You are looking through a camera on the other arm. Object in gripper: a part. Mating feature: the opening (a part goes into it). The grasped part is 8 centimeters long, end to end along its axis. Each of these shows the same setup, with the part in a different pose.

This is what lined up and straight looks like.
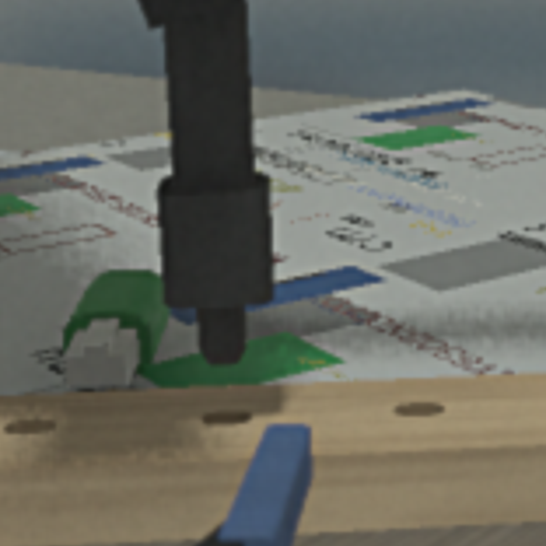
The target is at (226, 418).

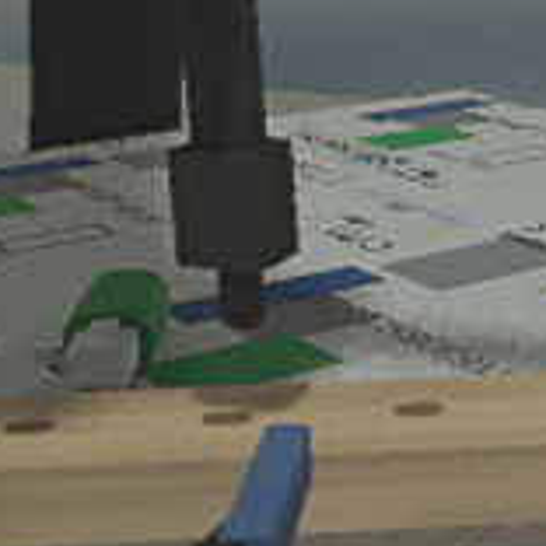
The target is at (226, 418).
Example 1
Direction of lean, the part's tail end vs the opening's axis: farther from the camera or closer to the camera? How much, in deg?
farther, 1°
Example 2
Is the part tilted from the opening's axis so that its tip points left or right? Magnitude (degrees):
right, 2°
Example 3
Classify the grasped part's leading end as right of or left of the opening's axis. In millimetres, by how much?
right, 3.5 mm

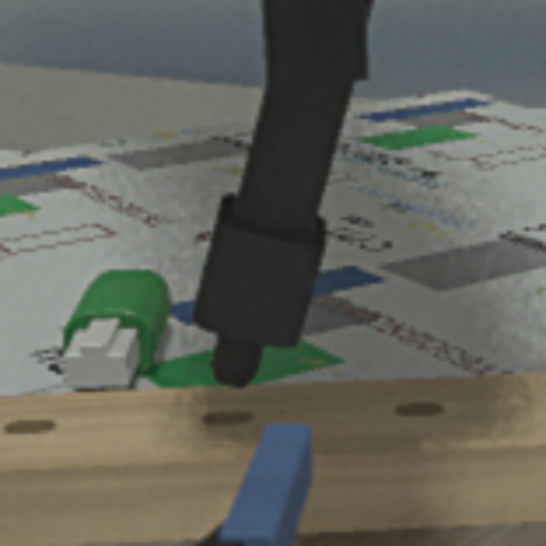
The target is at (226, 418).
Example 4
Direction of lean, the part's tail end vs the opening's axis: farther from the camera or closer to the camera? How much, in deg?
closer, 9°
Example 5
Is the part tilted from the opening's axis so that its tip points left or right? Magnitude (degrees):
left, 16°
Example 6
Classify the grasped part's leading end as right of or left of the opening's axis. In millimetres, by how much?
right, 0.8 mm

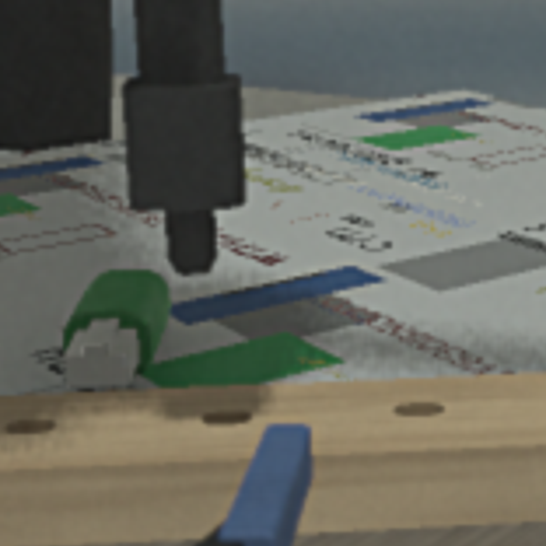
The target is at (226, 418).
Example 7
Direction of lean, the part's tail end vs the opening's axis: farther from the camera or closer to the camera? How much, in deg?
farther, 1°
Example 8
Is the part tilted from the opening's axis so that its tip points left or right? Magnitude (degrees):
0°
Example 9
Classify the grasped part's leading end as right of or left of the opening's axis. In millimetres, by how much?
left, 3.8 mm

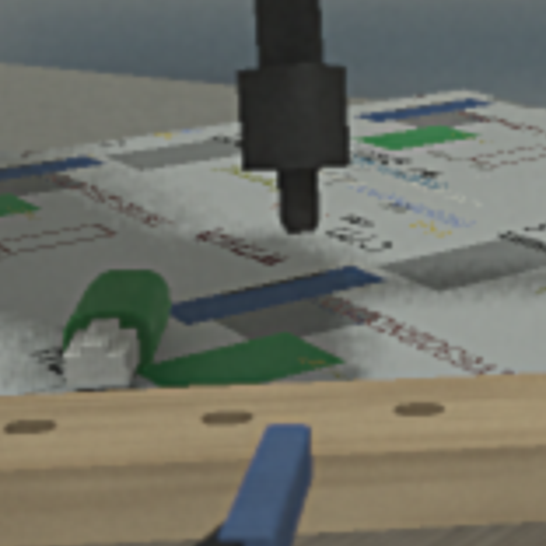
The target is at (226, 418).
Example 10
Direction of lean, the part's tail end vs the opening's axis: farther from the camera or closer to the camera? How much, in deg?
farther, 15°
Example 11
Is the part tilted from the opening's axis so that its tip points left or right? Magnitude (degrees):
right, 1°
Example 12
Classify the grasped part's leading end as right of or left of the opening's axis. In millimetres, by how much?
right, 13.5 mm

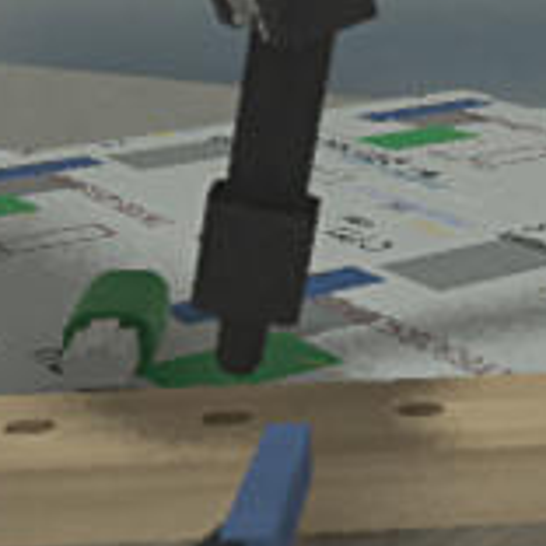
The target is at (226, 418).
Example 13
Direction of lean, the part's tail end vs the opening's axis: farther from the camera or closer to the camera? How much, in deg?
closer, 2°
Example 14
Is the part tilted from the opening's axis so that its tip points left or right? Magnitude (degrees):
left, 11°
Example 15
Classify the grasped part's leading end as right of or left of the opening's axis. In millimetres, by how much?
right, 1.8 mm

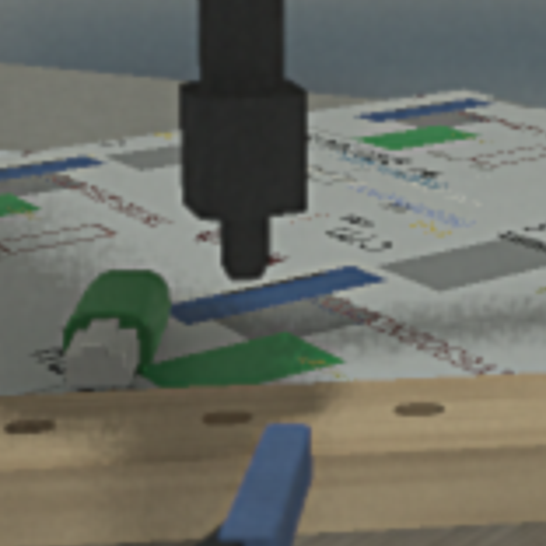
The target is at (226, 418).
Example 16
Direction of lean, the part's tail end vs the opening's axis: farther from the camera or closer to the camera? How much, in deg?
closer, 2°
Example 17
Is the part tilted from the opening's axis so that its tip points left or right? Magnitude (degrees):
left, 2°
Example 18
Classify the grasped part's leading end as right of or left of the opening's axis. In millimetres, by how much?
right, 3.9 mm

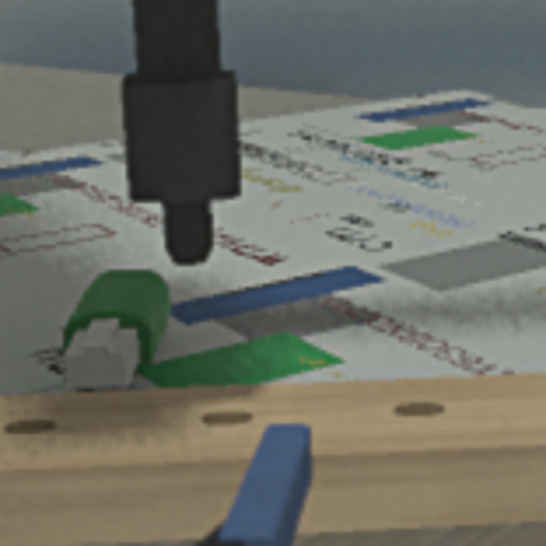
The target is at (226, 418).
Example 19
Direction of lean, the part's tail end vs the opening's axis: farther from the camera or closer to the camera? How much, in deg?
farther, 1°
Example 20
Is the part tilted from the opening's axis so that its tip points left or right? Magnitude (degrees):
0°
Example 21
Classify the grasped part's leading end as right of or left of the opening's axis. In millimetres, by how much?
left, 4.2 mm
